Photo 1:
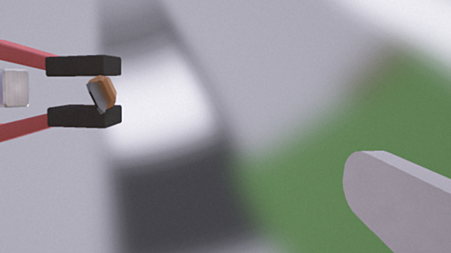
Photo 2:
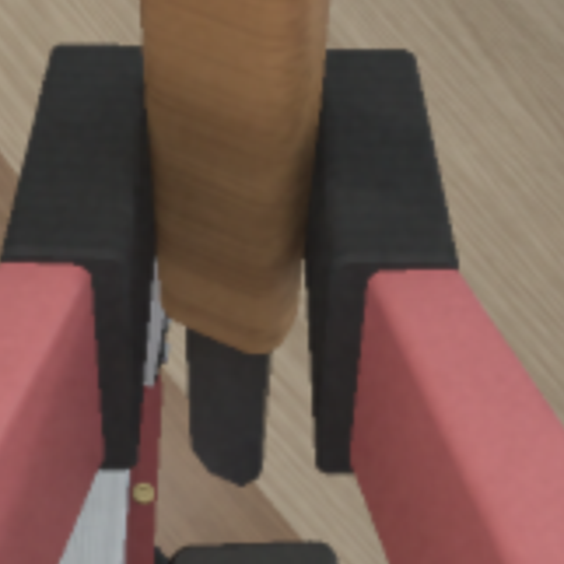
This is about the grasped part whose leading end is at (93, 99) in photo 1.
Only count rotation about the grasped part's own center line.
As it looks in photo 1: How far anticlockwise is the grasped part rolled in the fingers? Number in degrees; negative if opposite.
25
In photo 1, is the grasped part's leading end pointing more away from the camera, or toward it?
Toward
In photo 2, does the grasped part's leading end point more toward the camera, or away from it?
Away
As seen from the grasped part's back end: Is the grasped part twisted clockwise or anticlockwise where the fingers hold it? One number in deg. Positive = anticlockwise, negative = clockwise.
-25
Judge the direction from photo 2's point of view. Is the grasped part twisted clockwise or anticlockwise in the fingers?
Clockwise
